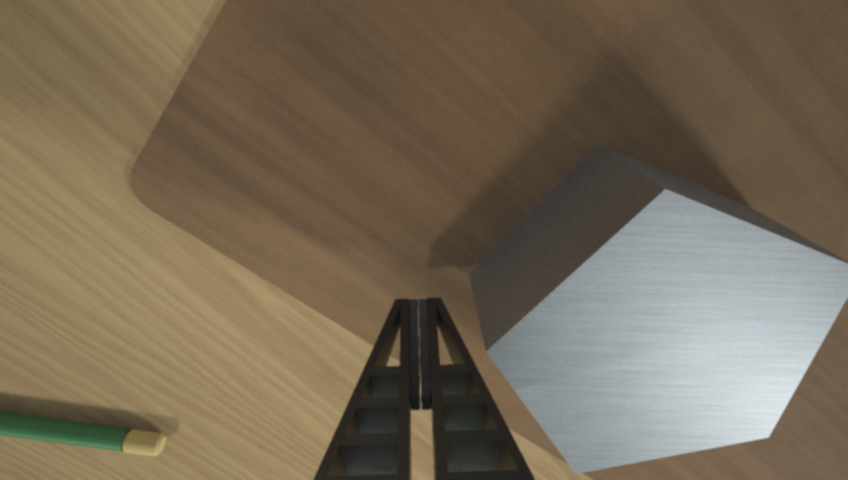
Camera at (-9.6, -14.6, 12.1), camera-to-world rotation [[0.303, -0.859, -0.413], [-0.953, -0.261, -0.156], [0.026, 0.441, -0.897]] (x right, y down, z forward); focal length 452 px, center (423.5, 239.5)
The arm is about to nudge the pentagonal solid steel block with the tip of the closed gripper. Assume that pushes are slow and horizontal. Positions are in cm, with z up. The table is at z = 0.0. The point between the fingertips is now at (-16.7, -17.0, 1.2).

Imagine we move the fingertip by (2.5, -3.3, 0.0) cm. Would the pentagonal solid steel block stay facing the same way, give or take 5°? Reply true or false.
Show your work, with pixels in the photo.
The push goes from (418, 306) to (556, 261).
In the photo, it goes mostly right.
The center of mass is at (635, 313). Projected to the push's height, it's at (625, 300).
The push's line passes above the center of mass.
Pushing right, above the center of mass, turns it clockwise.
Answer: false
